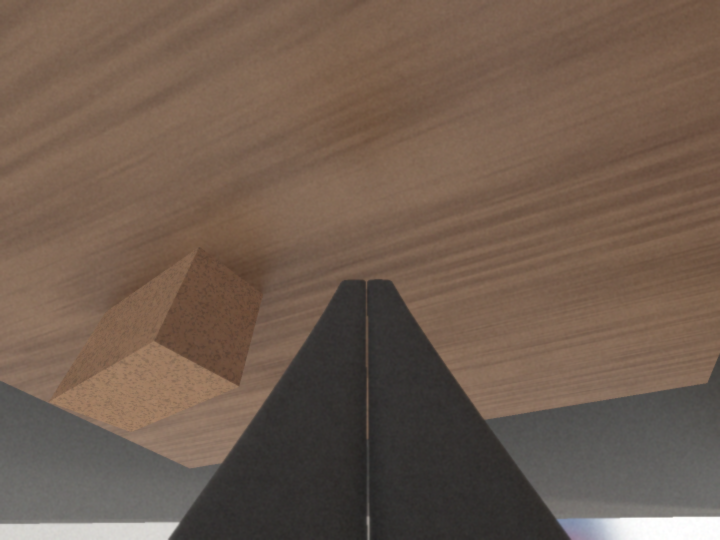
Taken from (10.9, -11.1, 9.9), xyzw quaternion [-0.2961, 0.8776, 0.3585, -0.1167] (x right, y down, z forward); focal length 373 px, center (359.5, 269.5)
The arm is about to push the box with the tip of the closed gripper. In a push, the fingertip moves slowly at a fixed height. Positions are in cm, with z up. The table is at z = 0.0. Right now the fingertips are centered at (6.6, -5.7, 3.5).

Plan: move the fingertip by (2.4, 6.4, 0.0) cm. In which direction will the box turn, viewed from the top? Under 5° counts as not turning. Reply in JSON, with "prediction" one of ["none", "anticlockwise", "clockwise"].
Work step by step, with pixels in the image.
The push goes from (366, 288) to (185, 365).
In the image, it goes mostly left.
The center of mass is at (163, 344). Projected to the push's height, it's at (146, 381).
The push's line passes through the center of mass.
Pushing left, through the center of mass, slides it with almost no turn.
Answer: {"prediction": "none"}
